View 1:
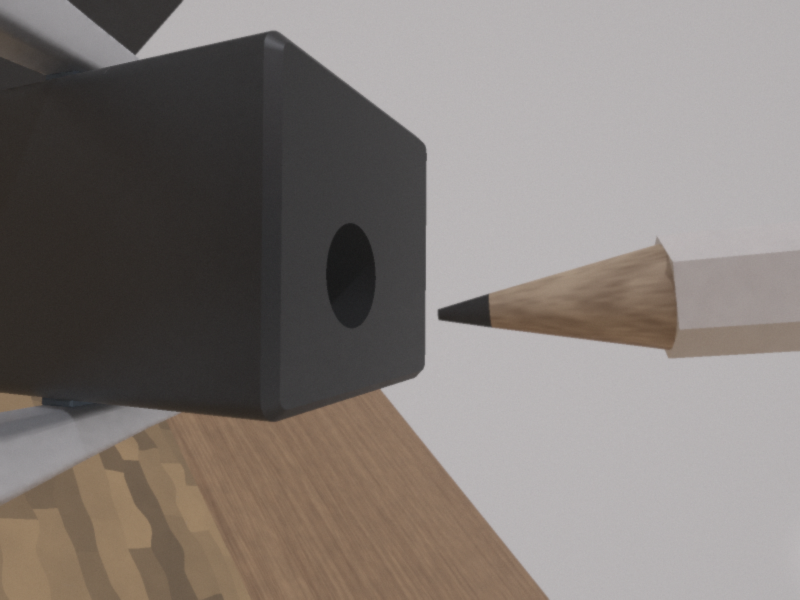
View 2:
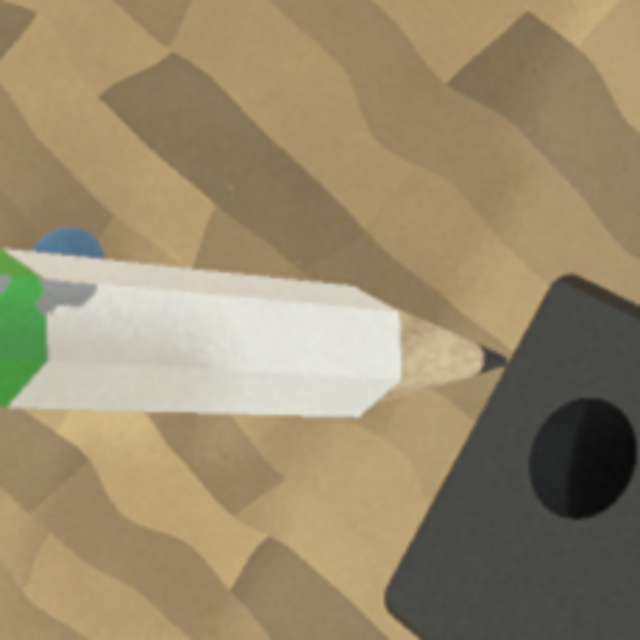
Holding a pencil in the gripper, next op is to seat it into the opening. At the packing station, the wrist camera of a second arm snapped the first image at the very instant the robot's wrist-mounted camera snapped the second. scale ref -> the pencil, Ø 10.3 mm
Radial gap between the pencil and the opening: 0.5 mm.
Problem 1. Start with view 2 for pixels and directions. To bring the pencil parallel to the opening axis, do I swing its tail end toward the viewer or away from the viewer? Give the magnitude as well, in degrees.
Away, 3.7°
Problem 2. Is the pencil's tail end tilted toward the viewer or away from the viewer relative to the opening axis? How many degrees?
Toward, 3.7°
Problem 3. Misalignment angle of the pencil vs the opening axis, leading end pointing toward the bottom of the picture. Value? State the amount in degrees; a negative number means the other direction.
-10.9
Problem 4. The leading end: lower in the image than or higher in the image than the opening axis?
Higher
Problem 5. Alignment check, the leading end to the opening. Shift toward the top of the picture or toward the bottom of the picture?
Down
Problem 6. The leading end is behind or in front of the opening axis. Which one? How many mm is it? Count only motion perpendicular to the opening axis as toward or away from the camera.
Behind, 3.1 mm
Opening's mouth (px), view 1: [353, 275]
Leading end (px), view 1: [438, 314]
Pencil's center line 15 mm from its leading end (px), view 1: [612, 300]
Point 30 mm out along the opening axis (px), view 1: [661, 271]
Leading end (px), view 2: [502, 361]
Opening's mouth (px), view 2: [581, 458]
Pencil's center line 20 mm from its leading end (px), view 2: [346, 350]
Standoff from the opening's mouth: 11.5 mm
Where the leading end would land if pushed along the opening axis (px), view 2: [577, 391]
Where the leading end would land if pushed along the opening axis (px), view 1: [328, 313]
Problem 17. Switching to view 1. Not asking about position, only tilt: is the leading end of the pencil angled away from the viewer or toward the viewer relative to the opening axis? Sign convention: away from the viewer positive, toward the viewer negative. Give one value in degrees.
-10.3
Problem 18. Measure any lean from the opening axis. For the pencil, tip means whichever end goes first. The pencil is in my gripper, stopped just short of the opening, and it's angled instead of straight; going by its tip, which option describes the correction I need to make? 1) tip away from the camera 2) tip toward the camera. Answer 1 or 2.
1
